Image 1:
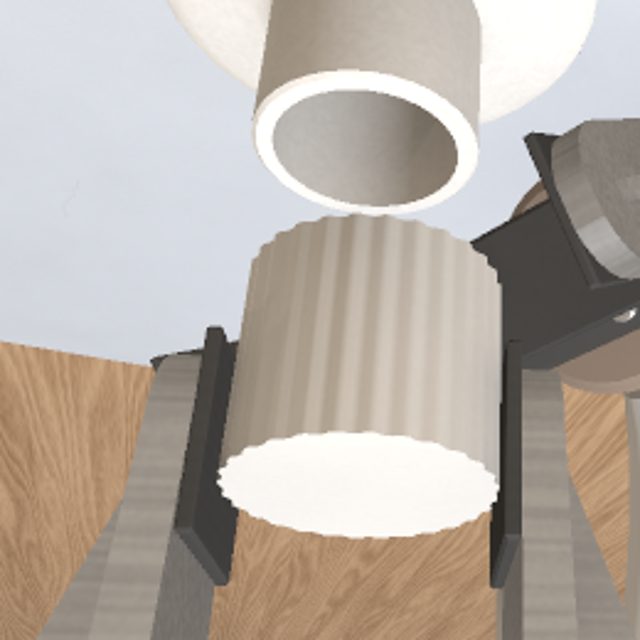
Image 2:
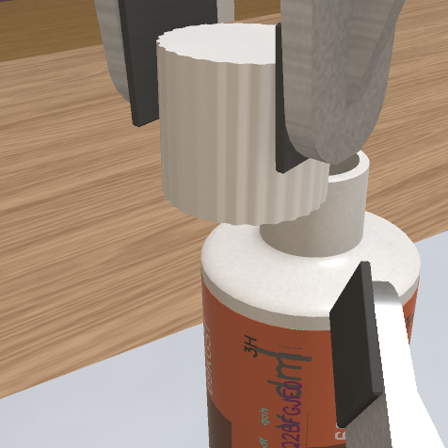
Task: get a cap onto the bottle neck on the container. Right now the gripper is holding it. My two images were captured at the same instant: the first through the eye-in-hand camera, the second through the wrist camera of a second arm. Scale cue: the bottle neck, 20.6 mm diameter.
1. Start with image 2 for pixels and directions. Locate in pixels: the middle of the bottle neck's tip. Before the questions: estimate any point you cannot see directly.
(314, 157)

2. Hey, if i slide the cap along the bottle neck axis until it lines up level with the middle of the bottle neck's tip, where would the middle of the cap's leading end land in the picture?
(245, 198)

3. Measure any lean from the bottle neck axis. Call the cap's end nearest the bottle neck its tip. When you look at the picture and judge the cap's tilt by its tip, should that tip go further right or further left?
The tip should go further right.

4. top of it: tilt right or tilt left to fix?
left

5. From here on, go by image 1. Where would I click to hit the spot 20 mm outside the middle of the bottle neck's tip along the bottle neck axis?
(349, 343)

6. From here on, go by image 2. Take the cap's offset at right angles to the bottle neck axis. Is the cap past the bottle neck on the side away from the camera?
No

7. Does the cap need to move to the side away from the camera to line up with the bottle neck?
Yes

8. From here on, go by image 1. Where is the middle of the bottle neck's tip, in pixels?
(366, 152)

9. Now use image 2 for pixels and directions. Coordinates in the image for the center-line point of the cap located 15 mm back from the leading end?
(247, 99)

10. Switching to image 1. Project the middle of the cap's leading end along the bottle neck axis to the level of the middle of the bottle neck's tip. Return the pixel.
(379, 275)

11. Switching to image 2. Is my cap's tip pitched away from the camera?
No.

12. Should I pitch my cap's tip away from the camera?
Yes.

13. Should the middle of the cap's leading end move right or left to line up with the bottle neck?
Right

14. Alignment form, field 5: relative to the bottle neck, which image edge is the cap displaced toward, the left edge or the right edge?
Left edge

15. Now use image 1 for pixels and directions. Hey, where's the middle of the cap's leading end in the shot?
(377, 289)

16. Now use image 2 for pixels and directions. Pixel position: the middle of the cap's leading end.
(245, 188)

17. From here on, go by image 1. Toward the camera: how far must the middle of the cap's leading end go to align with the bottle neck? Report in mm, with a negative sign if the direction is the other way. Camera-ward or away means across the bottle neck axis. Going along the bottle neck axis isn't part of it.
21

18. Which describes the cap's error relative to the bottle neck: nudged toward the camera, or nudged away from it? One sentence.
It's nudged away from the camera.
